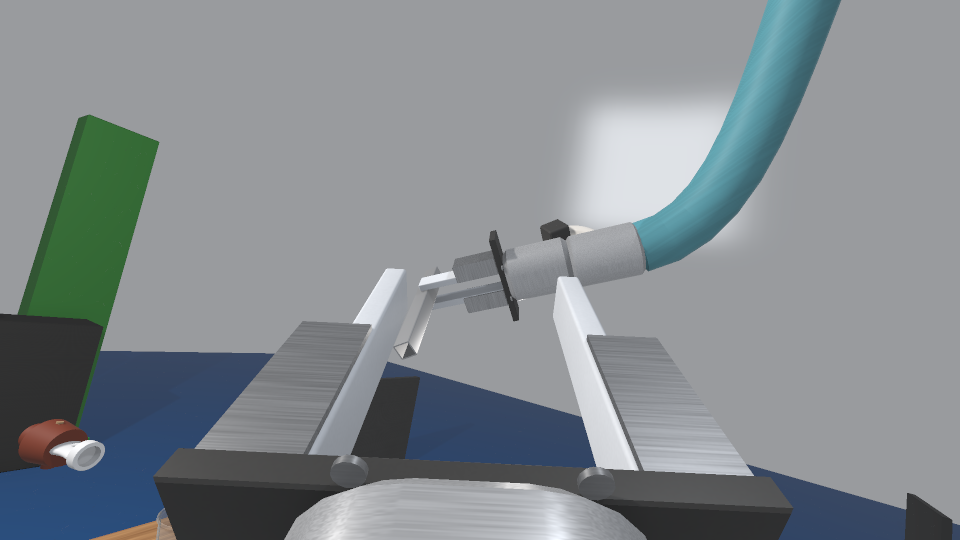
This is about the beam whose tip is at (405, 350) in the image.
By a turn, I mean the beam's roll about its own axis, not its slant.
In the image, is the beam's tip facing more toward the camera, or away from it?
Toward
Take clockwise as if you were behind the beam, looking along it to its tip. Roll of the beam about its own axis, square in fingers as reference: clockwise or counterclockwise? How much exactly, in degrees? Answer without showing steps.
Clockwise, 9 deg
